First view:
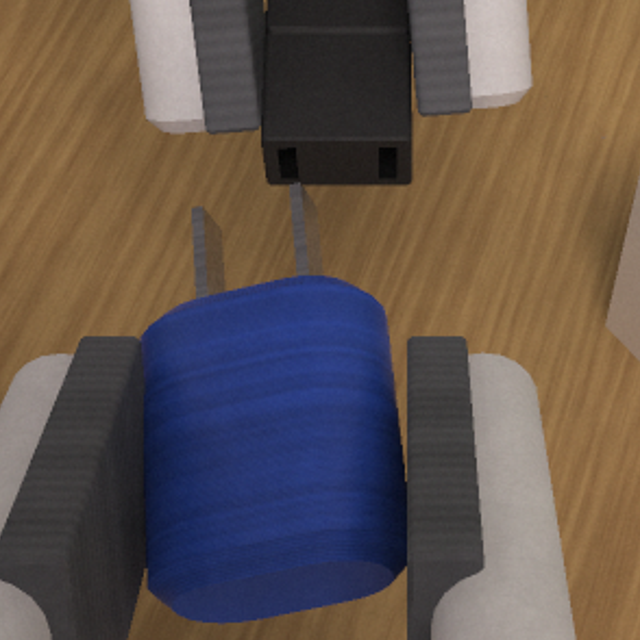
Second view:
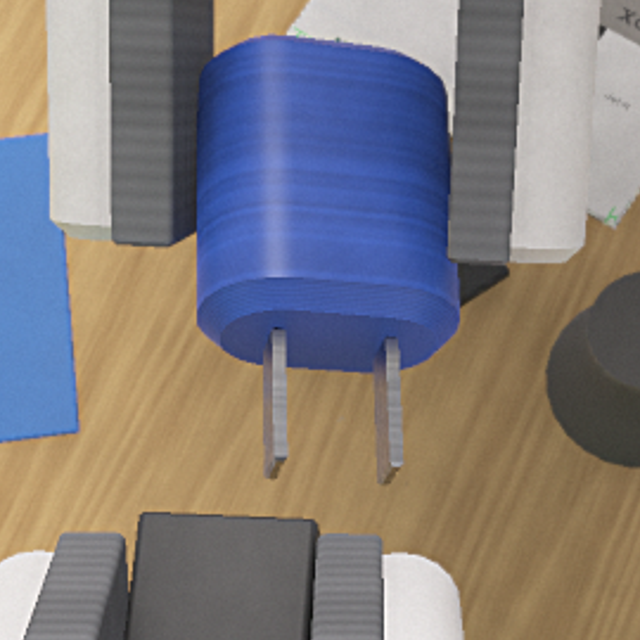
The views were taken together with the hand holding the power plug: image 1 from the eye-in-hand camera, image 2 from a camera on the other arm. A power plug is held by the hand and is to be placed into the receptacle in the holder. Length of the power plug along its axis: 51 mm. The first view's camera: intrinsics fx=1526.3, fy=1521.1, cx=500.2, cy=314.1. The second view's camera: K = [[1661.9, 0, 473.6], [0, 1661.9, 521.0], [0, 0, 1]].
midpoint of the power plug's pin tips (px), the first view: (254, 205)
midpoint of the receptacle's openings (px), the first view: (338, 163)
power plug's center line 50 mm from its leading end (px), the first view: (283, 587)
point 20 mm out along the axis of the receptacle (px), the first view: (336, 300)
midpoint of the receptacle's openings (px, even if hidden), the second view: (234, 531)
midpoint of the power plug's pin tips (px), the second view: (333, 473)
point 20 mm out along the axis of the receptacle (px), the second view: (250, 362)
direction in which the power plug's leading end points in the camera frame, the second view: [0.05, 0.94, -0.33]
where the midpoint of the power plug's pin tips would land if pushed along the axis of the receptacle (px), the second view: (329, 532)
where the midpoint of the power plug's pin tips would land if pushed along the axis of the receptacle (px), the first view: (256, 160)
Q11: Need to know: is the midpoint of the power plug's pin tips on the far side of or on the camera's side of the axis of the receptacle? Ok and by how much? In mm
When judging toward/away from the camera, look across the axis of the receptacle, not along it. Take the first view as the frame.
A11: 0 mm
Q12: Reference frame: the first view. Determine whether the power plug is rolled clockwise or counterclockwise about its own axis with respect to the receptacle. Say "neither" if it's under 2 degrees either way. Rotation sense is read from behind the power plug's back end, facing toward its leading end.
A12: counterclockwise
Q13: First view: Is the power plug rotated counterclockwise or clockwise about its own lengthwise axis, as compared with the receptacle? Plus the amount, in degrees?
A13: counterclockwise, 16 degrees
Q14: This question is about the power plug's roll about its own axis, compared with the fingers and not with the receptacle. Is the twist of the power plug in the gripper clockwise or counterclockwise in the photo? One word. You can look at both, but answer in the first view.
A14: counterclockwise
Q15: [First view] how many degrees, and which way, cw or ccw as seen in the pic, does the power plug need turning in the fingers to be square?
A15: 16° cw
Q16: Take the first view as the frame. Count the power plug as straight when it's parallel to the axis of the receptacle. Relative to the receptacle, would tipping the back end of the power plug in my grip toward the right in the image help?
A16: No
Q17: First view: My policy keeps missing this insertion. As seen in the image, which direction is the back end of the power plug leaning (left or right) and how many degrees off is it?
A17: Right, 6 degrees
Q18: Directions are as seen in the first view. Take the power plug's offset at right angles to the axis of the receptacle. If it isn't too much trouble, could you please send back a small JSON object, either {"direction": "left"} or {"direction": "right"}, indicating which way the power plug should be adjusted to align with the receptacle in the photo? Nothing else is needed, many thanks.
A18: {"direction": "right"}
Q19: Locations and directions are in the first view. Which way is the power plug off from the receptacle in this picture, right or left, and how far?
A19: Left, 10 mm
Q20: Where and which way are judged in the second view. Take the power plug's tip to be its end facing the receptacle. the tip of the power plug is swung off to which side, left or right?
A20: right
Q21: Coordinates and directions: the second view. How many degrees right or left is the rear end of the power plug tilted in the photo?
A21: 6° left.
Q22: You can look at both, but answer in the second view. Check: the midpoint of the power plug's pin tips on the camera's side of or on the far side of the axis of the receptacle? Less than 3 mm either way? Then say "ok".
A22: ok
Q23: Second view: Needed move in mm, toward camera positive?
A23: -2 mm
